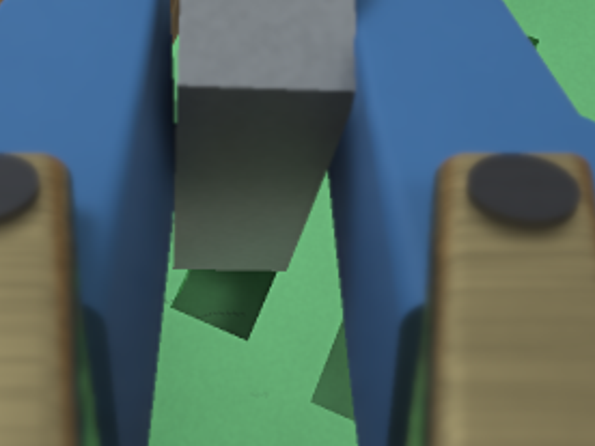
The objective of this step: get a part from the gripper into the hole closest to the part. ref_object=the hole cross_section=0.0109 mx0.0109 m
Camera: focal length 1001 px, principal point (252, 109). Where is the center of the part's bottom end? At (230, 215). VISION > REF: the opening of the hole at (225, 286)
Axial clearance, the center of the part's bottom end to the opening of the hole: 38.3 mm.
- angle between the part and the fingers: 57.3°
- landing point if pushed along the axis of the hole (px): (224, 308)

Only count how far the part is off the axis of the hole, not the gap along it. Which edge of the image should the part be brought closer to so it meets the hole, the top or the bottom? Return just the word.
top

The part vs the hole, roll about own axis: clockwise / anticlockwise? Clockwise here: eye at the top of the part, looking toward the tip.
anticlockwise

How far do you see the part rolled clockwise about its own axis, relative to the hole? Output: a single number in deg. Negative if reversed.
-23.2

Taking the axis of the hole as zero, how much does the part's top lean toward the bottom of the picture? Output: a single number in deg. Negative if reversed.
-0.4
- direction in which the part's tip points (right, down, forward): [-0.08, 0.42, 0.91]
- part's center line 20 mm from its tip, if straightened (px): (235, 133)

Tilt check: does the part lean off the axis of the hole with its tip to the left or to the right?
left

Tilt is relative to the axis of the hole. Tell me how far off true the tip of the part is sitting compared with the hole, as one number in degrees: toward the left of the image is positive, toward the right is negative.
2.3°
